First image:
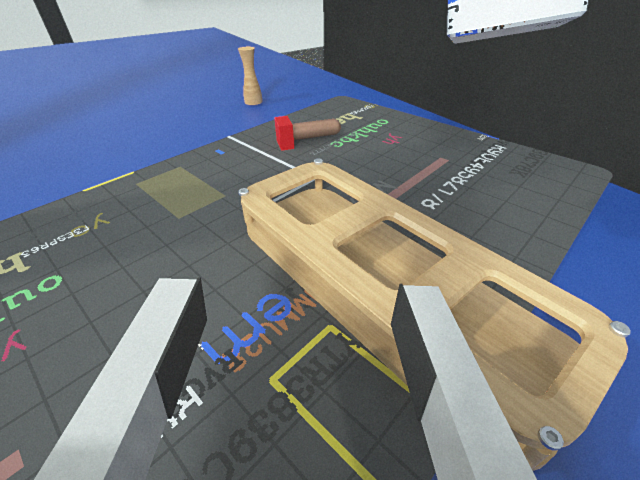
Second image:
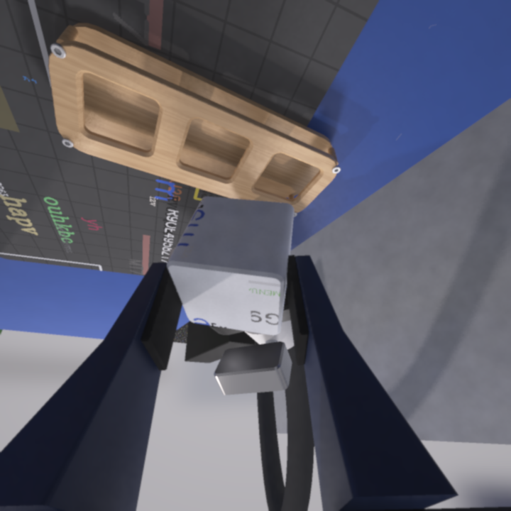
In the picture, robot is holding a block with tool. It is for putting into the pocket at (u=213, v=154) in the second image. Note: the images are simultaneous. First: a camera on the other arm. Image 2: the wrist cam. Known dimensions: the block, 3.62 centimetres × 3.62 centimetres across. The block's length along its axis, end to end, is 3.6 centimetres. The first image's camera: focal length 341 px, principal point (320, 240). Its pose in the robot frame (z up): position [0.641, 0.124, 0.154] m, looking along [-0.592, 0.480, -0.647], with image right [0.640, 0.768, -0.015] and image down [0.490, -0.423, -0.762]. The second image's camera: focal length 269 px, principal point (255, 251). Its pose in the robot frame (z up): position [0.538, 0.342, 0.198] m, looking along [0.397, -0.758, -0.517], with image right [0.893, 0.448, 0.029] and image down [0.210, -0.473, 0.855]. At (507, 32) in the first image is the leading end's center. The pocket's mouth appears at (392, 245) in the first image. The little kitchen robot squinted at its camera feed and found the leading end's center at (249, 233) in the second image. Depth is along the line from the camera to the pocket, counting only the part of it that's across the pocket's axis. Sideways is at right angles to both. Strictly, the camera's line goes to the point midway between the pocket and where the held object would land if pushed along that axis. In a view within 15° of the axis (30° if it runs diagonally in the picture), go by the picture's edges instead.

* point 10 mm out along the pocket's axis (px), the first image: (394, 228)
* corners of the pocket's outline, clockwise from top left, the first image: (332, 242), (388, 210), (453, 248), (396, 290)
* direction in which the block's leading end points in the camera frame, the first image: [0.12, 0.91, 0.41]
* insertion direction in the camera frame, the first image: [0.02, 0.76, 0.65]
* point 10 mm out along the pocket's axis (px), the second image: (212, 165)
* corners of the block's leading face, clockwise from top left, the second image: (203, 196), (292, 204), (287, 264), (215, 256)
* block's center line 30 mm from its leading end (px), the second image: (232, 290)
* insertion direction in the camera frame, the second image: [-0.03, -0.86, 0.52]
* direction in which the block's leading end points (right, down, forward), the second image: [0.18, -0.71, 0.68]
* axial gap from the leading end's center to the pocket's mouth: 82 mm
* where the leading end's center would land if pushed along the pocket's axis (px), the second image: (246, 117)
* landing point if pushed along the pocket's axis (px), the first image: (450, 225)
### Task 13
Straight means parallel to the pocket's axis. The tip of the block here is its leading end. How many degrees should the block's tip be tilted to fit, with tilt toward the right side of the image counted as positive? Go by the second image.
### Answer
-13°
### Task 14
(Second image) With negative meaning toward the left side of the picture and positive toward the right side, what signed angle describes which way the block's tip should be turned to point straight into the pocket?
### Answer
-13°
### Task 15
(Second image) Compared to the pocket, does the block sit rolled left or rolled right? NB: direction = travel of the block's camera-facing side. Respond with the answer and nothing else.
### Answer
left
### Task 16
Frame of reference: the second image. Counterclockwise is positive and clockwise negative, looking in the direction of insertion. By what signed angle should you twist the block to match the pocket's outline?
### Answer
-29°
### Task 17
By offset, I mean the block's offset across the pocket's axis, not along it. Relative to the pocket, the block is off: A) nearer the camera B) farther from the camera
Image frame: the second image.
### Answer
A
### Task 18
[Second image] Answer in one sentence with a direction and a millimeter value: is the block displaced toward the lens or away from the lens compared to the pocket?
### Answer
It is displaced 28 mm toward the lens.
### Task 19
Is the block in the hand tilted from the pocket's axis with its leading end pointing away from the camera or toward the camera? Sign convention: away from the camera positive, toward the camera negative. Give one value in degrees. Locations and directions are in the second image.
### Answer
11
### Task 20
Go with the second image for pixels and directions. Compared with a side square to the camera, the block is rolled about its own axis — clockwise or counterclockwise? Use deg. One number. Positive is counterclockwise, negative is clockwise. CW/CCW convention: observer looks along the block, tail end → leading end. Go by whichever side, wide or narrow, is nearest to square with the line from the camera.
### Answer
15
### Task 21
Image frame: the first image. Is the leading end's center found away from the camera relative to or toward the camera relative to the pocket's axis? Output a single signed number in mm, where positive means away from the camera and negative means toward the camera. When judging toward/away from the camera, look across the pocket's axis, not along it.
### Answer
24
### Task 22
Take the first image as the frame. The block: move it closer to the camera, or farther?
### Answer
Closer
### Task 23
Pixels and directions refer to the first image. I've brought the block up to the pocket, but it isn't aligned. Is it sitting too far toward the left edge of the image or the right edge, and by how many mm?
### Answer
The right edge, 24 mm
